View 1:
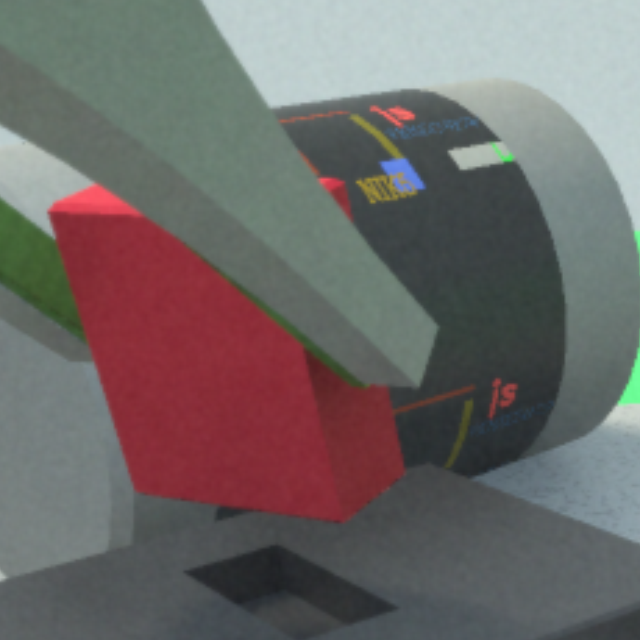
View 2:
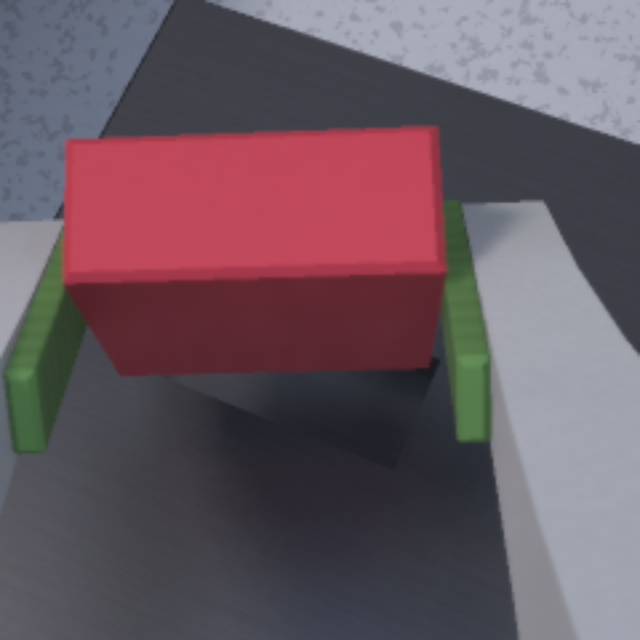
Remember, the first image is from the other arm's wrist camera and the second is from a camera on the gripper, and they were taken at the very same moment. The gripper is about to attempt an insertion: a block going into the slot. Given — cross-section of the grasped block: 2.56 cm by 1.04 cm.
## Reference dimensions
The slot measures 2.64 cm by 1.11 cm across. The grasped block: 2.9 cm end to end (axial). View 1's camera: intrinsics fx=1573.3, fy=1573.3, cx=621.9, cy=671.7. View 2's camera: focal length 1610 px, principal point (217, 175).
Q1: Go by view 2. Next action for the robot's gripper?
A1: Swing the block's back end 8.4 degrees to the far side, pivoting on its bottom. Twist it 24.6 degrees clockwise, as seen from its back end. Then guide it straight in.
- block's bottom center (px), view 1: (269, 487)
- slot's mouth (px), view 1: (286, 589)
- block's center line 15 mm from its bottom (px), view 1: (232, 343)
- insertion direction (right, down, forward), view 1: [0.06, 0.90, 0.42]
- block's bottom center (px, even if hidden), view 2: (272, 313)
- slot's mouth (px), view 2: (280, 360)
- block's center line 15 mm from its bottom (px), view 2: (262, 262)
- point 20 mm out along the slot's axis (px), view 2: (264, 267)
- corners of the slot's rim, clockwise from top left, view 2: (176, 258), (440, 359), (393, 470), (124, 360)
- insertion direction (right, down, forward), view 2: [0.10, 0.47, 0.88]
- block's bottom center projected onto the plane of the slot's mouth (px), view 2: (280, 360)
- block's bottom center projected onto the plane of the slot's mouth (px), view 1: (286, 589)
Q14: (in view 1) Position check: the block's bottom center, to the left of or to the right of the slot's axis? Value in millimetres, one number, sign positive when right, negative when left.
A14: 0.0
